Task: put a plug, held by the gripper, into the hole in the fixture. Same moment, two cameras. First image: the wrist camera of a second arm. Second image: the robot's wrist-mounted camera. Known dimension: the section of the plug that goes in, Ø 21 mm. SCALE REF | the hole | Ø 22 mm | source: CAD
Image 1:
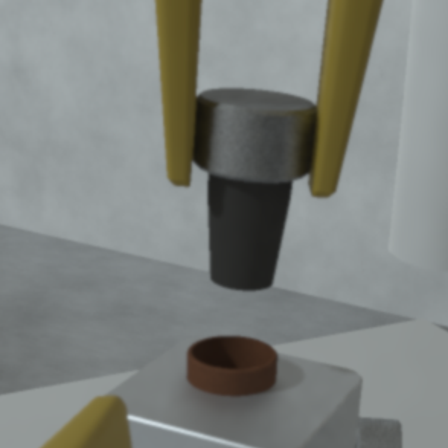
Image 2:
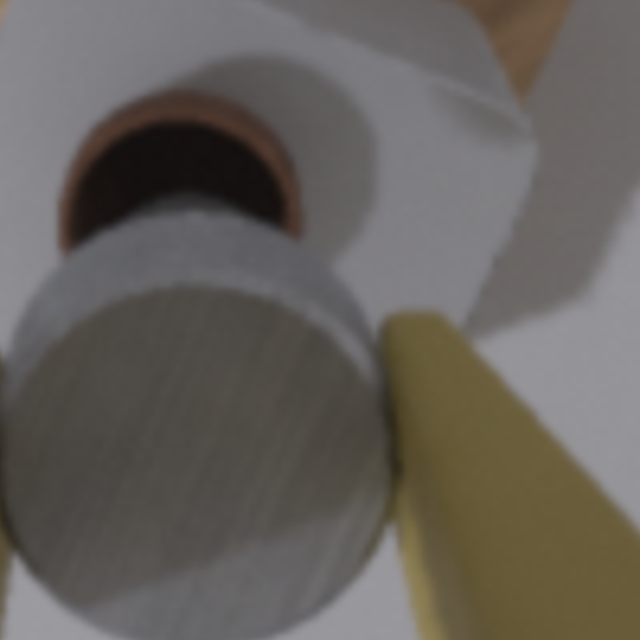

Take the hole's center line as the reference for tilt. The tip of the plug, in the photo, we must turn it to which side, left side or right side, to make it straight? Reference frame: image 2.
right

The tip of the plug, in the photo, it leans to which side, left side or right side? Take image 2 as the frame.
left

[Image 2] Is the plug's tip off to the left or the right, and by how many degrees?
The left, 2°

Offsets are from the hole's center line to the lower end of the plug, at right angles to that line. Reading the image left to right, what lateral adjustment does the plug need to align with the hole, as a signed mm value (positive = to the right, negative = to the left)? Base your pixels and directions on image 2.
-2 mm

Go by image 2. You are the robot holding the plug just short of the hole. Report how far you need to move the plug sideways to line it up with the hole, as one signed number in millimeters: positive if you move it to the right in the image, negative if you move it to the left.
-2 mm
